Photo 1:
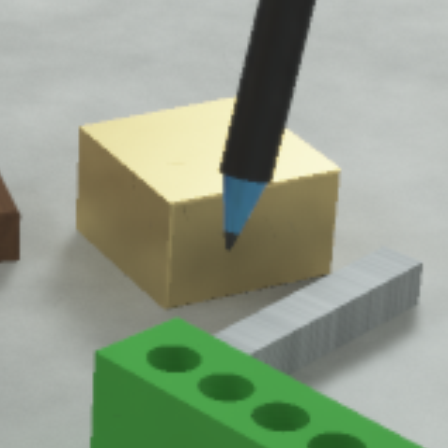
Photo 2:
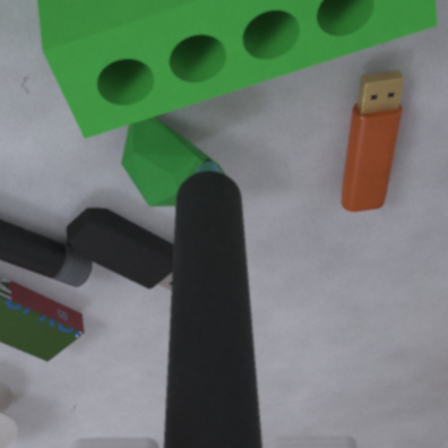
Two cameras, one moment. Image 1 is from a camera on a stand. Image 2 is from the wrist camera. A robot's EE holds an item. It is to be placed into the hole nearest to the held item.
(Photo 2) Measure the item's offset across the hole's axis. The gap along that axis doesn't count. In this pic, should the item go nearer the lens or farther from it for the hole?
Farther

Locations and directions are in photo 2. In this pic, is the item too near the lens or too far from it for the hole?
Too near

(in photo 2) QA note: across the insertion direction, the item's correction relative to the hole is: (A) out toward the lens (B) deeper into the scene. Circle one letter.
B

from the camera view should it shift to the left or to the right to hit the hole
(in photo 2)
to the right

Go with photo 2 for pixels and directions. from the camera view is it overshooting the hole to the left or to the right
to the left

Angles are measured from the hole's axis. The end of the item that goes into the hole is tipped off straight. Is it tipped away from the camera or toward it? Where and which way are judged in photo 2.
away

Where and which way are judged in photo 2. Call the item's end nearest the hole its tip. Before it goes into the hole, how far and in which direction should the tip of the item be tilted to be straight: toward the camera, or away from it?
19.0° toward the camera

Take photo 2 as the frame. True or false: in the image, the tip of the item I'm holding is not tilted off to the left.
True
